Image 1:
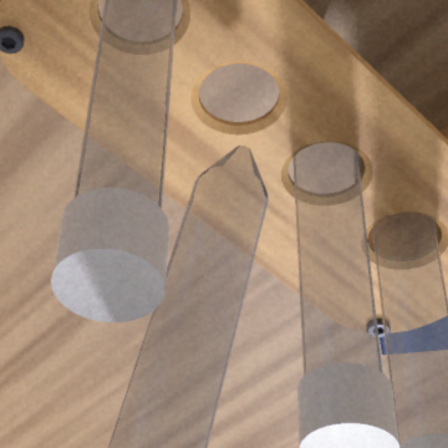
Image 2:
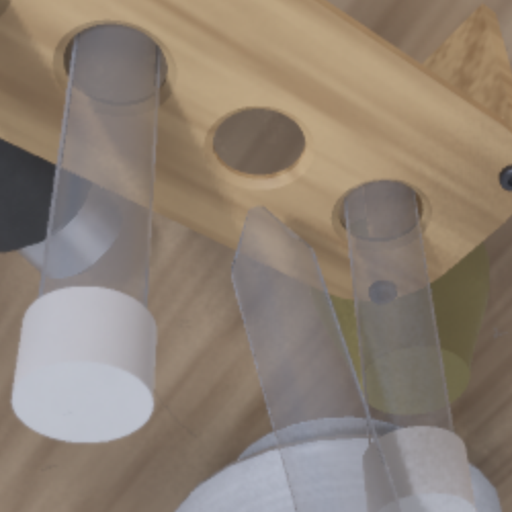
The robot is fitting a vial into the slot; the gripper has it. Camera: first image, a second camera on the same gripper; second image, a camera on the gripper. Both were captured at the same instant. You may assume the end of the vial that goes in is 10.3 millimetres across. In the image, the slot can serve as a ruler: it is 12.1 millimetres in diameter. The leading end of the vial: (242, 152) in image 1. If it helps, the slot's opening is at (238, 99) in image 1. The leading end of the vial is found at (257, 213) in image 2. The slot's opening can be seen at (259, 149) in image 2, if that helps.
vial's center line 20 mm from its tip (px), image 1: (214, 249)
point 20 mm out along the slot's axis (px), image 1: (238, 192)
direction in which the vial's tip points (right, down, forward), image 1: [0.27, -0.66, 0.70]
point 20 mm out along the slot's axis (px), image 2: (263, 258)
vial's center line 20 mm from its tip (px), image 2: (294, 334)
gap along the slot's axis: 11.9 mm
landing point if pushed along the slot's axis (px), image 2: (255, 150)
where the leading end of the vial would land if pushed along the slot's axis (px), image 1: (242, 98)
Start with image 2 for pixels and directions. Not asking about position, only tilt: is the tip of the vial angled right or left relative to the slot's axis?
left
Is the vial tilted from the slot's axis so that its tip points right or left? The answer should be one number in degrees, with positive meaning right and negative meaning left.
-10.8
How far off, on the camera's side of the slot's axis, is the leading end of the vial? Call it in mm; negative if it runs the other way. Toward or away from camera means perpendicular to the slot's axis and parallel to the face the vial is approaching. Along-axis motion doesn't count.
-0.2
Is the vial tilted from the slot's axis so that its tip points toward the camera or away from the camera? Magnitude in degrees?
toward, 1.1 degrees
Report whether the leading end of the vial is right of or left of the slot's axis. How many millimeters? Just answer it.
left, 0.6 mm
